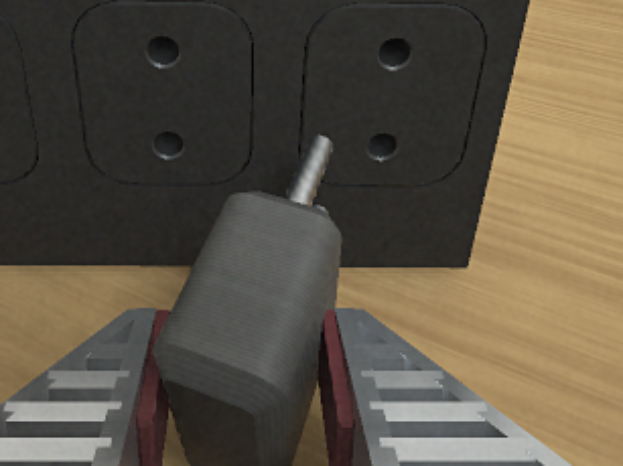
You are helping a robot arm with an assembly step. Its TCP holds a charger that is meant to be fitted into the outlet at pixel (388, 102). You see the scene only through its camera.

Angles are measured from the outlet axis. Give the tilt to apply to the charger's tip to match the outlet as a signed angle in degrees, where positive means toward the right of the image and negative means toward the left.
-24°
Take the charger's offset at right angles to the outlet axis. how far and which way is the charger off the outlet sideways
14 mm left
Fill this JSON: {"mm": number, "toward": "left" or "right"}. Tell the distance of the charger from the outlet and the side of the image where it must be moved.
{"mm": 14, "toward": "right"}
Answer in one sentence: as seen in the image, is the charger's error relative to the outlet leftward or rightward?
Its error is leftward.
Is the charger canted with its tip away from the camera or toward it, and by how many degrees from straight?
Tip toward the camera, 8°
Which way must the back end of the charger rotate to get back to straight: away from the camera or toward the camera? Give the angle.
Toward the camera, 8°
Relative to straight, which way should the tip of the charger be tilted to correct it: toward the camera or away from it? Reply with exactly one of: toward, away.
away
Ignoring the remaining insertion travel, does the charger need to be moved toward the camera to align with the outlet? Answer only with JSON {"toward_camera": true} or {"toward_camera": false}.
{"toward_camera": true}
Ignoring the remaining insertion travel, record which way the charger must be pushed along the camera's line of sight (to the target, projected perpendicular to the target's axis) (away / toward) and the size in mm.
Toward, 9 mm
